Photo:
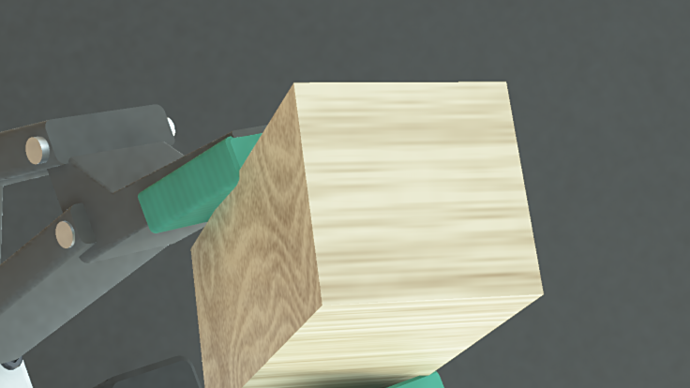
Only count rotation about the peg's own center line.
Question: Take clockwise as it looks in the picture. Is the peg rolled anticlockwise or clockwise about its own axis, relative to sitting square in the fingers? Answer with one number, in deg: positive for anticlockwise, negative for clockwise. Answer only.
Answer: -16.1
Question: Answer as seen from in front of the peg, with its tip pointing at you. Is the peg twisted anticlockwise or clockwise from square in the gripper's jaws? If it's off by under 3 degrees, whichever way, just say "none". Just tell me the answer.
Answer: Clockwise
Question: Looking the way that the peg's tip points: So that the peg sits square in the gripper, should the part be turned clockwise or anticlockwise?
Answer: Clockwise
